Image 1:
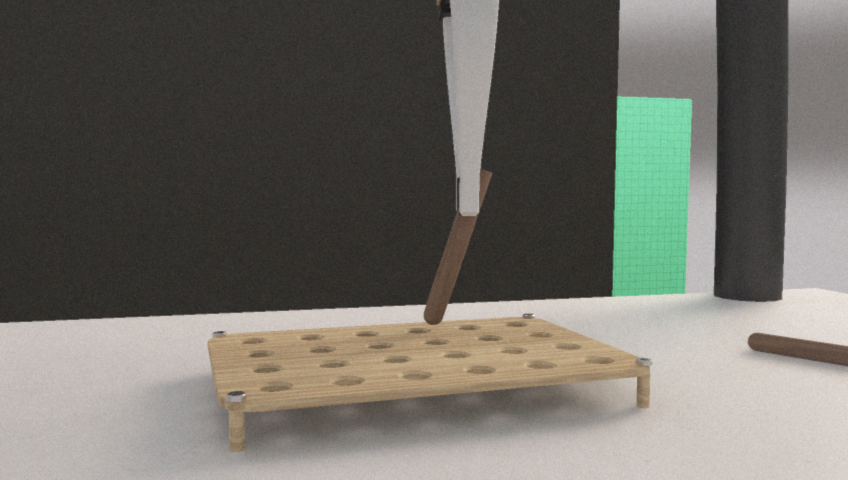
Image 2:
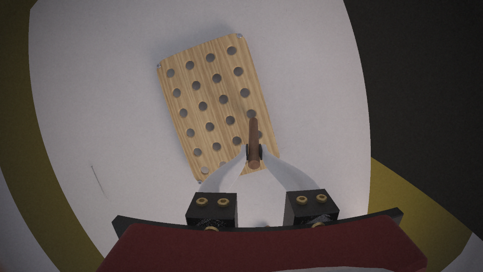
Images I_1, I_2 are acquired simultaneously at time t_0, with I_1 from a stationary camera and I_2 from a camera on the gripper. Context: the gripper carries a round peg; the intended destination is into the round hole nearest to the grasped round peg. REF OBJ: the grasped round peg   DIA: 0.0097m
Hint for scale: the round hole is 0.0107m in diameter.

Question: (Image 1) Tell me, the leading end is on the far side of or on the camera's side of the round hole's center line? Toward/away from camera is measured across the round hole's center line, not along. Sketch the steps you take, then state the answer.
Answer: Leading end at (430, 324), round hole at (417, 330)
Gap along the axis ≈ 2.5 mm
Pushed straight in, it lands at (430, 329)
Its miss has a component of 1.1 px away from the camera
Scale that way ≈ 0.43 px/mm
Offset = 1.1 / 0.43 = 2.6 mm
Final answer: Far side

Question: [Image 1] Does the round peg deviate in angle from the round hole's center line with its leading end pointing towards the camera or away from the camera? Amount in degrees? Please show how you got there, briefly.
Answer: If it were straight, the round peg would be seen about 79° from end-on
It's seen about 79° from end-on
Its back end leans 79 - 79 = 0°
Final answer: 0 degrees
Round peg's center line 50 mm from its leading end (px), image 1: (463, 225)
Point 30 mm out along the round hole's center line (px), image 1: (418, 267)
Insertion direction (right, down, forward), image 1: [0.00, 1.00, 0.08]
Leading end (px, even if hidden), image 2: (253, 119)
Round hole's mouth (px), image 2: (251, 114)
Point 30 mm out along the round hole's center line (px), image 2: (252, 118)
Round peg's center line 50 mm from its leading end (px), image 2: (253, 145)
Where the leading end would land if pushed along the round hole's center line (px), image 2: (253, 119)

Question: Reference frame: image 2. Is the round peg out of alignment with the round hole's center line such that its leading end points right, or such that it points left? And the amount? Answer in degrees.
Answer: Right, 1 degree
